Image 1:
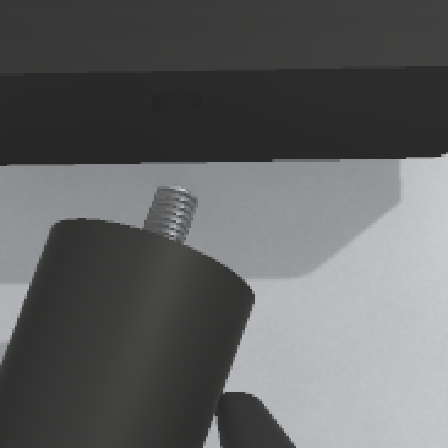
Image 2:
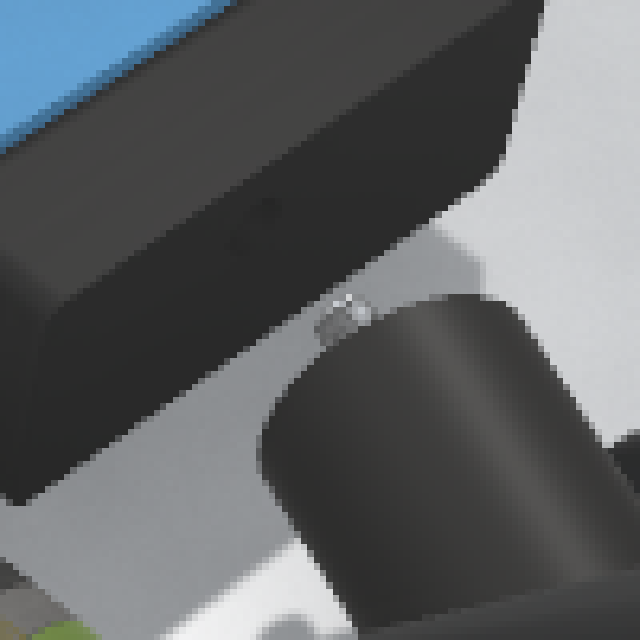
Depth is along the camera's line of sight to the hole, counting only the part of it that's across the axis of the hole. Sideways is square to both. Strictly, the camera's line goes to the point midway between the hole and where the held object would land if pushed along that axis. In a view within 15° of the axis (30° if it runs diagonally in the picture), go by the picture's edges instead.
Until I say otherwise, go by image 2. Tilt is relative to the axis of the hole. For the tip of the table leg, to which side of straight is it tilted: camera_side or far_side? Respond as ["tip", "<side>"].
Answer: ["tip", "far_side"]

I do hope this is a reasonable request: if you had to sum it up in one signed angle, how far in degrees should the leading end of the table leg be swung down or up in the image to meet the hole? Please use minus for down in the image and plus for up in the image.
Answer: -16°

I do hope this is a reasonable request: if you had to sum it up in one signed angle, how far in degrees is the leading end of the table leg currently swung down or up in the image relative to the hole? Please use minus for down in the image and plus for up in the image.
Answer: +16°

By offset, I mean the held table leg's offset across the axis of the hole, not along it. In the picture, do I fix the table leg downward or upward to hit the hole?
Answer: Fix it upward in the picture.

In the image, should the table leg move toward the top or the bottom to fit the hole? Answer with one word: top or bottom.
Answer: top

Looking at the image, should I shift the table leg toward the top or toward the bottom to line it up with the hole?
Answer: Shift it toward the top of the image.

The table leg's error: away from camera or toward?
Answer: Away from the camera.

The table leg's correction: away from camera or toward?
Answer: Toward the camera.

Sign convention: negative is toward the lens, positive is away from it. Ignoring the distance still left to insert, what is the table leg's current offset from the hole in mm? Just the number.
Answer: 1.7
